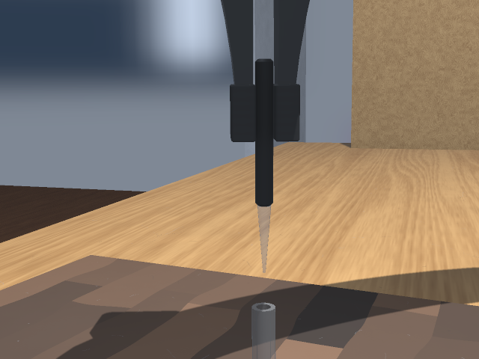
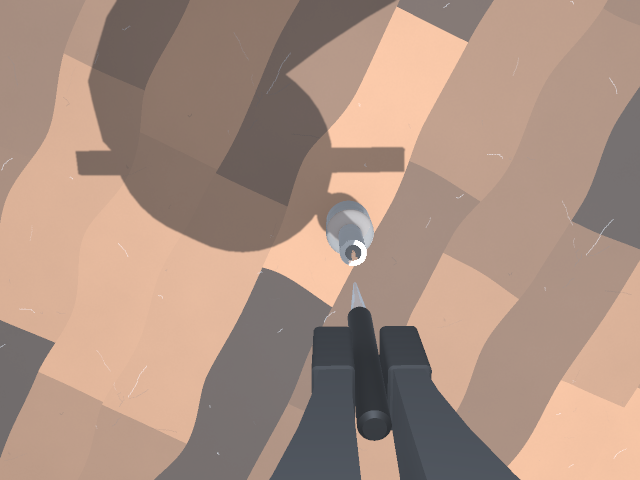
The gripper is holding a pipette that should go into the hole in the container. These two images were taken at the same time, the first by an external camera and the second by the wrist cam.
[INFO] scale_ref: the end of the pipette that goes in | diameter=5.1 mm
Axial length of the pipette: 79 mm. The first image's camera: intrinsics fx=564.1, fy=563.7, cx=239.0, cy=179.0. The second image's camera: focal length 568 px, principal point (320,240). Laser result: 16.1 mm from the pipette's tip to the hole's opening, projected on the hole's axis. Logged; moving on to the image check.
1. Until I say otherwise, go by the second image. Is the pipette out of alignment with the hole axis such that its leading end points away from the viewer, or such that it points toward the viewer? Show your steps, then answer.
If it were straight, the pipette would be seen about 18° from end-on
It's seen about 20° from end-on
Its rear end leans 20 - 18 = 2° away from the viewer, so its leading end points toward the viewer
So: Toward
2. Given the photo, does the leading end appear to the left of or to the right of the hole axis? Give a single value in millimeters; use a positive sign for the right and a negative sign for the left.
-1.1
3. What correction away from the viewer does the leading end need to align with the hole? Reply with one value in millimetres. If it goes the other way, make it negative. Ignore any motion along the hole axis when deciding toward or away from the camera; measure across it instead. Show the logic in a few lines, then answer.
The second image: leading end at (354,283), hole at (353,252)
The first image: leading end at (264,272), hole at (263,306)
Let g be the gap along the axis, d the offset away from the second image's camera, and s the offset to the right in the second image
s ≈ -1.1 mm
In the second image it looks 10.0 mm out along the axis: 0.25 g + 0.97 d + 0.01 s = 10.0
In the first image it looks 12.7 mm out along the axis: 0.93 g - 0.35 d + 0.08 s = 12.7
Solving: g = 16.1 mm, d = 6.2 mm
So: -6.2
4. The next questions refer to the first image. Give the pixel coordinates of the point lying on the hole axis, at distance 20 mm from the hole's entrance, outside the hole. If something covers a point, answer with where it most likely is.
(263,257)
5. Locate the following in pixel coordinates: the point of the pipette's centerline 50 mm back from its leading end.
(264,141)
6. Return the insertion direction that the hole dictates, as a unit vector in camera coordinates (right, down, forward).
[0.01, 0.99, 0.15]
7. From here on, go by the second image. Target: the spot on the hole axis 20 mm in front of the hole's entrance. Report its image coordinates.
(356,268)
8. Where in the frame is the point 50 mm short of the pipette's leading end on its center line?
(364,356)
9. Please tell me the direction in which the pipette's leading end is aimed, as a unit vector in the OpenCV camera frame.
[0.01, -0.27, 0.96]
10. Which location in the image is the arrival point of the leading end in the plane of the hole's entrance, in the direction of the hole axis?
(352,270)
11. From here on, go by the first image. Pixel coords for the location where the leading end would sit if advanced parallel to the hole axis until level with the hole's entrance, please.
(264,312)
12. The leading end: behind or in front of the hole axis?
In front
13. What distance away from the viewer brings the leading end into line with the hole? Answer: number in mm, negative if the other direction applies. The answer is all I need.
6.2
